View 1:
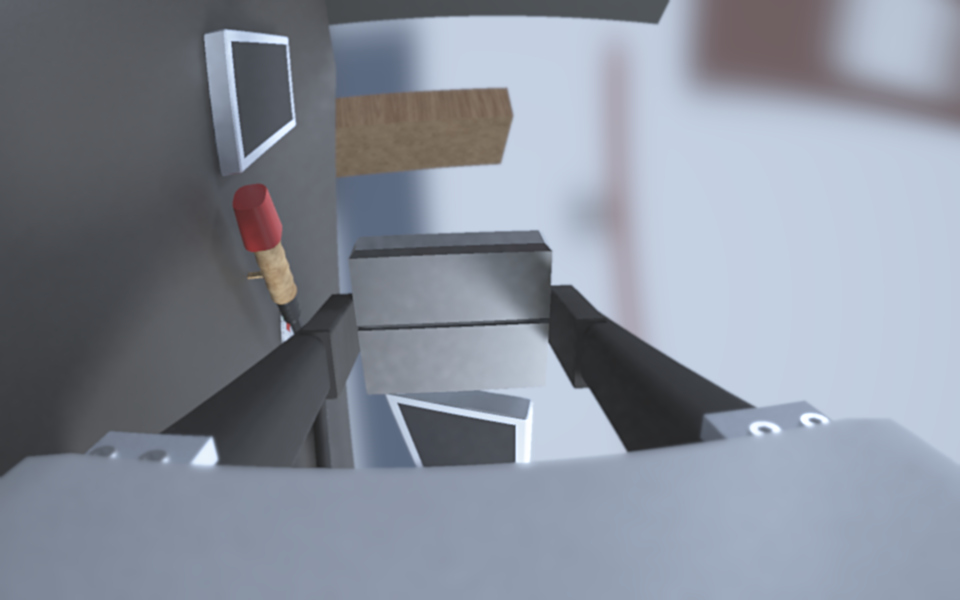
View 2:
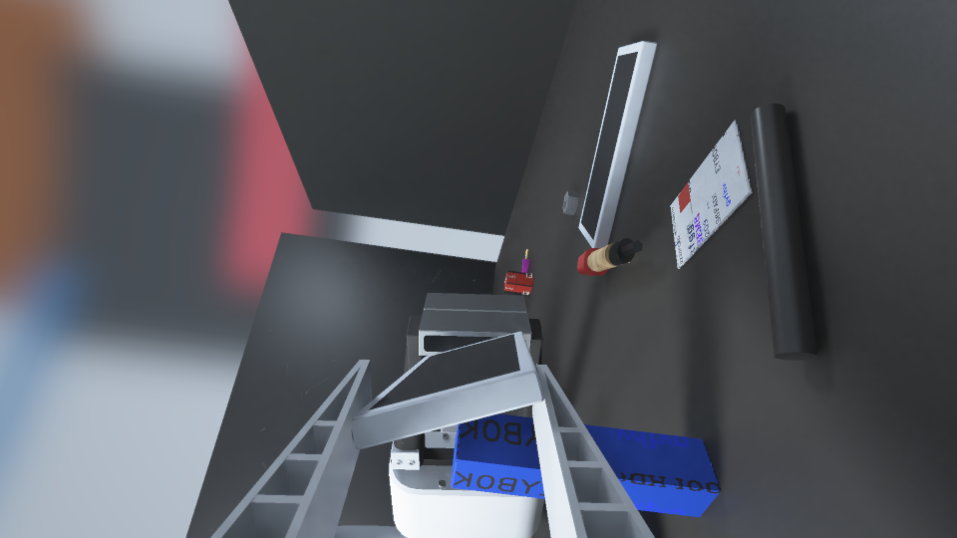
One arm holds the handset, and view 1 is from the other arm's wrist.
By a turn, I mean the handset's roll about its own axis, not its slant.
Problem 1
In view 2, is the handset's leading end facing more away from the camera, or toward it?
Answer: away
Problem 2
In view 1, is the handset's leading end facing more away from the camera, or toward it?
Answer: toward
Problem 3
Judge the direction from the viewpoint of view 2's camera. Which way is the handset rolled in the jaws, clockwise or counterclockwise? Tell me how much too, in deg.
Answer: counterclockwise, 17.0°
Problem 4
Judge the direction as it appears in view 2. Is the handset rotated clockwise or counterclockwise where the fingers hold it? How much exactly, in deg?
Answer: counterclockwise, 17.0°
